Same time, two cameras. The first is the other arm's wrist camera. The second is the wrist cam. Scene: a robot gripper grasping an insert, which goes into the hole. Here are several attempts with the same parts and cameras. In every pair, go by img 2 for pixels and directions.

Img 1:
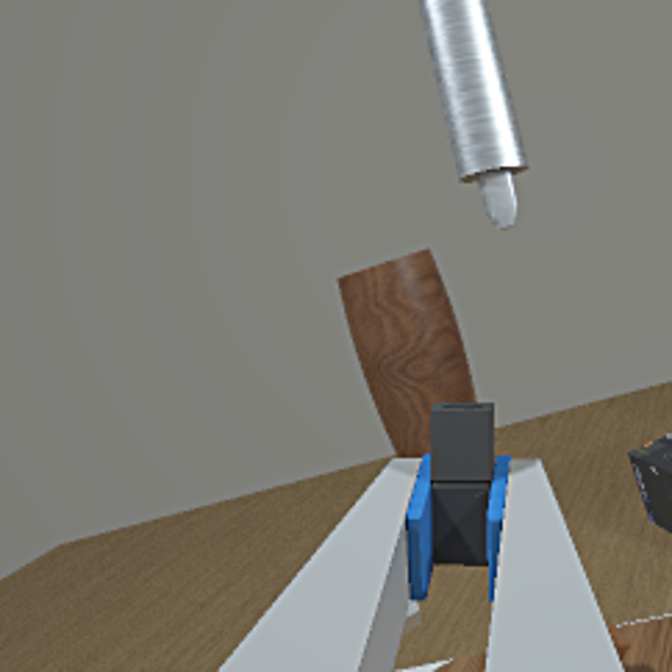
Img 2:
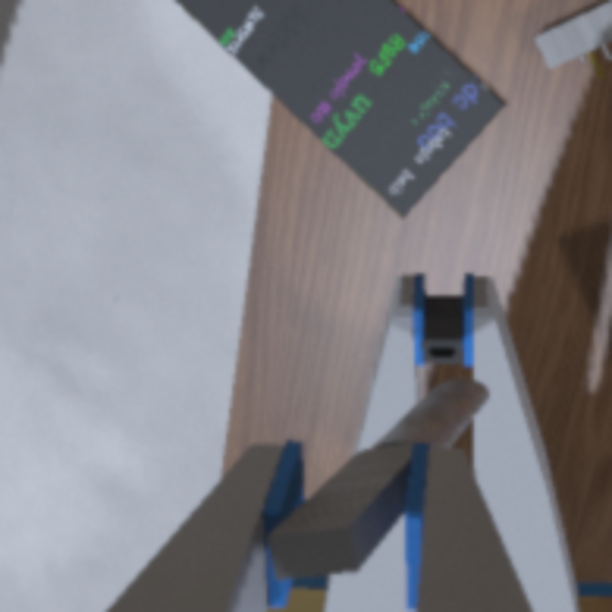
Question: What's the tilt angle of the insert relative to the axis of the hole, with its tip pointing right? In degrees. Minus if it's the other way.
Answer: 15
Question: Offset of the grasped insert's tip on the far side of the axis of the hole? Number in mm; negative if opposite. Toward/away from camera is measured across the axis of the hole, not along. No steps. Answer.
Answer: -8.6
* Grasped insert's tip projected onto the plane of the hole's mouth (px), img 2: [471, 318]

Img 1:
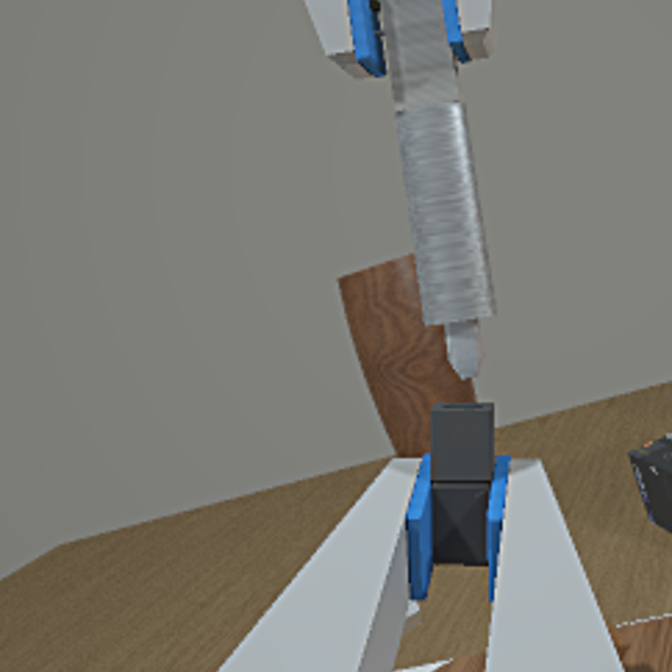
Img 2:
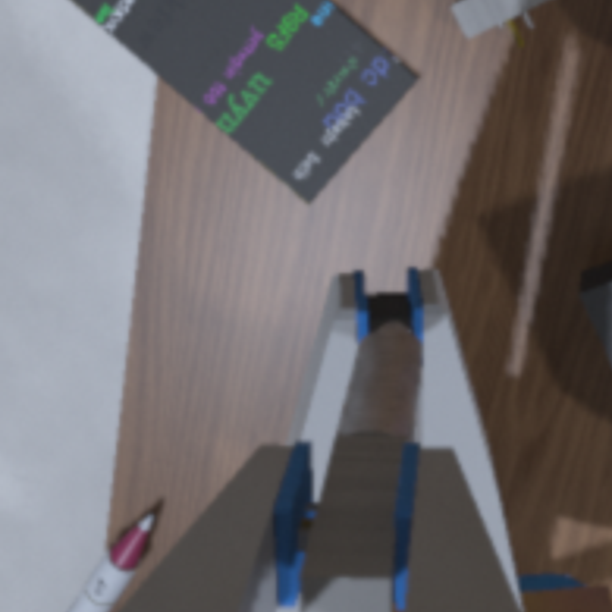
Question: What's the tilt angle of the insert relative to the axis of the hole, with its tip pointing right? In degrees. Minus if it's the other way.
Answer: 8
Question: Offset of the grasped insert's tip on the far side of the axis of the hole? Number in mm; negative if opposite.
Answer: -8.8
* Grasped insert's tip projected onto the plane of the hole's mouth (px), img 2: [393, 318]
